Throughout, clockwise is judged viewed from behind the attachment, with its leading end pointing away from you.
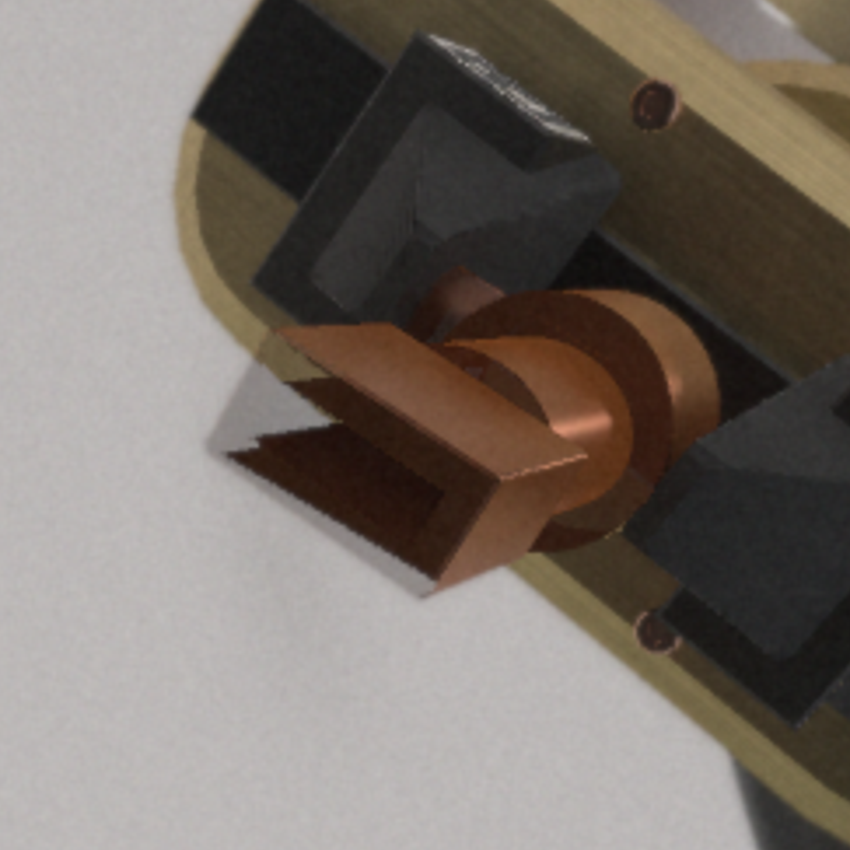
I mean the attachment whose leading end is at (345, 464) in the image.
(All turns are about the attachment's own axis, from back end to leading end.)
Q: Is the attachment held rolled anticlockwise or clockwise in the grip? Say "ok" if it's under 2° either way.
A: clockwise
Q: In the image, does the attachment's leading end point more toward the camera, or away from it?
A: toward
